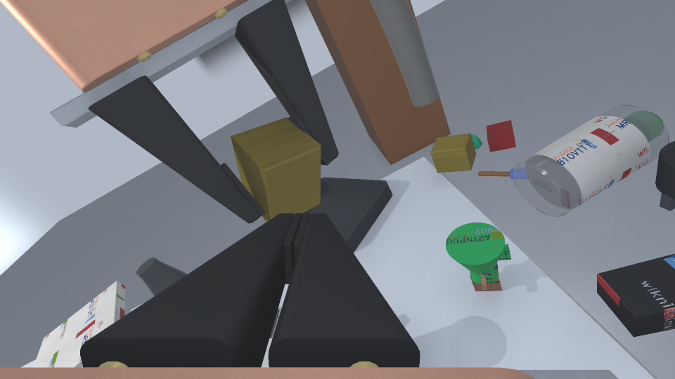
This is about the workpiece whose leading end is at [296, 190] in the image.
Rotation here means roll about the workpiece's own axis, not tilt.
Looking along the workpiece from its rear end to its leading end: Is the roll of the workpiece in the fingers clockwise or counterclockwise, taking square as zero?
counterclockwise
